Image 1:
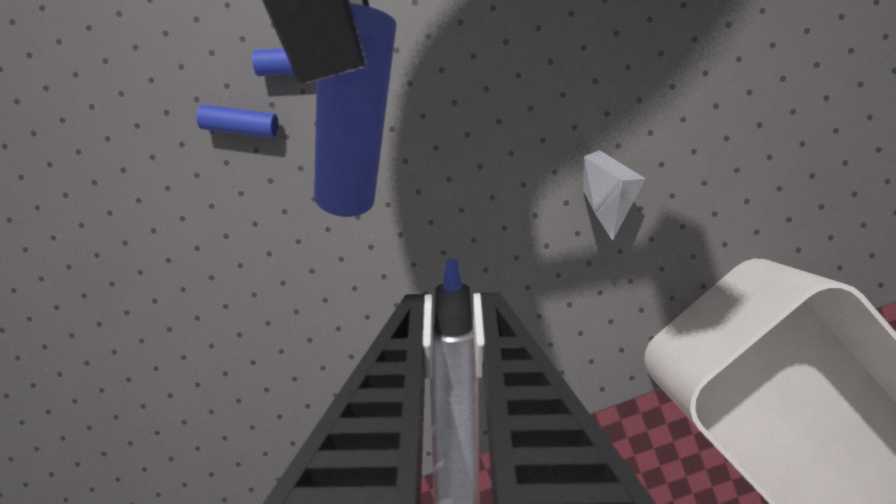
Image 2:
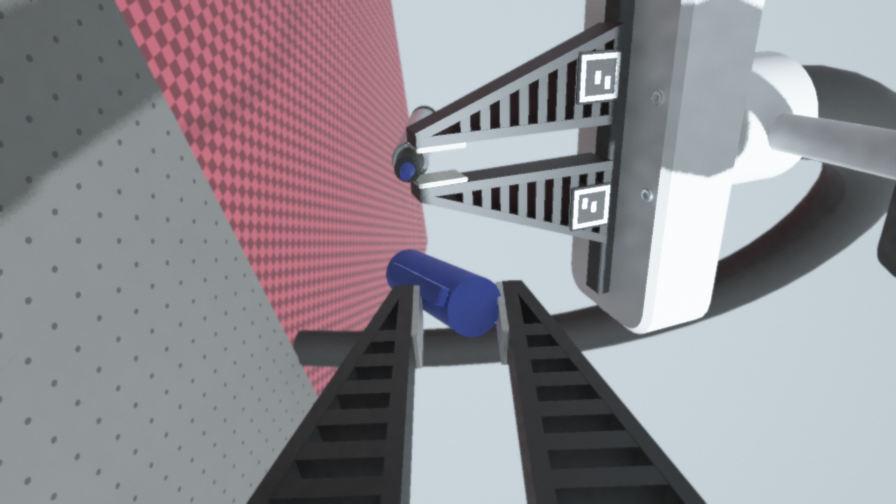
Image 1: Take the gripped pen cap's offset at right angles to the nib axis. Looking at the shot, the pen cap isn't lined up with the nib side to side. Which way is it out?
Left

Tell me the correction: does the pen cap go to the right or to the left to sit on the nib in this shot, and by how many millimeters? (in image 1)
To the right, 26 millimeters

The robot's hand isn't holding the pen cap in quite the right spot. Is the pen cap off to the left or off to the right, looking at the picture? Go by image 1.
It's off to the left.

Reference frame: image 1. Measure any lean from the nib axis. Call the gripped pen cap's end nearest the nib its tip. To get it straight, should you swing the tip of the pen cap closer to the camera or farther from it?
closer

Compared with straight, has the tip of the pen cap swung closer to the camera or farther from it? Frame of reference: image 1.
farther

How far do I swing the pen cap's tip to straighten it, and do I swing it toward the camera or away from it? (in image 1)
29°, toward the camera

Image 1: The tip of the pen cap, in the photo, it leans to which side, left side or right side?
left

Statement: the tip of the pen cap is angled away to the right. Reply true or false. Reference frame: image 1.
false
